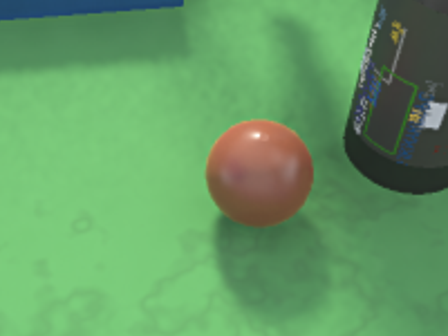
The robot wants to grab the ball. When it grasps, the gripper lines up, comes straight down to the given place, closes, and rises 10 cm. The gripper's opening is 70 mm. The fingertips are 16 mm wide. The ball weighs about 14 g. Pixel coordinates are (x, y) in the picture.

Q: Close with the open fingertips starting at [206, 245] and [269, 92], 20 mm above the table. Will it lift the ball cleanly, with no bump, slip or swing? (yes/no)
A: yes
